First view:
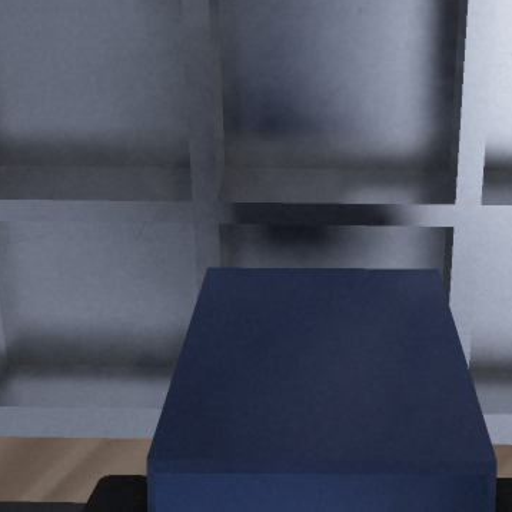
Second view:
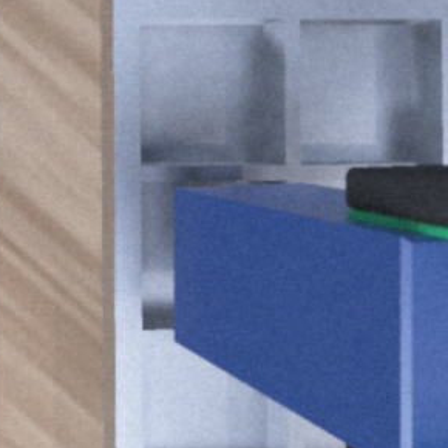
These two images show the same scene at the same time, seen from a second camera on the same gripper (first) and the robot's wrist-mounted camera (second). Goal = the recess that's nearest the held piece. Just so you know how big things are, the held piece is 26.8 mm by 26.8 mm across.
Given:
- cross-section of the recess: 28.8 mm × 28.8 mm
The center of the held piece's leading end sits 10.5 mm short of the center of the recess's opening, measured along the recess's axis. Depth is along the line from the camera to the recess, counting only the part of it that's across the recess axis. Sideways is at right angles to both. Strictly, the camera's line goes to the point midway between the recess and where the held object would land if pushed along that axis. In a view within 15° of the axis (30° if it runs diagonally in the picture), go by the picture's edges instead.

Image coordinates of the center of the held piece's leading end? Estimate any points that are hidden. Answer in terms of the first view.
[322, 373]

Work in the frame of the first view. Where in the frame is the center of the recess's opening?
[335, 322]

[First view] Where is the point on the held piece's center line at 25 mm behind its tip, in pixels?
[321, 479]

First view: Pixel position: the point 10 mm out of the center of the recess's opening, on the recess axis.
[334, 371]

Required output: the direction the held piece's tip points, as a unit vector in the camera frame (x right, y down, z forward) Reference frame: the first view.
[0.00, -0.20, 0.98]

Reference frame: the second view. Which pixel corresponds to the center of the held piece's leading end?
[237, 258]

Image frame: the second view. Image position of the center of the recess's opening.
[214, 255]

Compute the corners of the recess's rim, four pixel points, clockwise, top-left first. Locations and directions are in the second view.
[140, 181], [285, 180], [287, 328], [141, 330]

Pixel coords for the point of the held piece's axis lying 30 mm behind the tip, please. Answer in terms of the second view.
[376, 305]

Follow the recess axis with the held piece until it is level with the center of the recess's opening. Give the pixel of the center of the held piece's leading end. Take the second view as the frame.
[214, 247]

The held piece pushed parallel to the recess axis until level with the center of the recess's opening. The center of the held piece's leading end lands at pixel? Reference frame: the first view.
[323, 321]

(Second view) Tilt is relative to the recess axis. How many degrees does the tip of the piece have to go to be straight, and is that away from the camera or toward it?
13°, away from the camera

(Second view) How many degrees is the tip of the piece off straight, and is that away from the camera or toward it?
13°, toward the camera

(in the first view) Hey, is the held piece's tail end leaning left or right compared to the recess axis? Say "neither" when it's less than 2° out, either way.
neither

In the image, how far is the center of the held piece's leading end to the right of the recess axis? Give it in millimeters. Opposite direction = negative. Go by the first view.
-1

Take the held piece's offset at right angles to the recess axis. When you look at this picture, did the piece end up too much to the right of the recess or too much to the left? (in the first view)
left
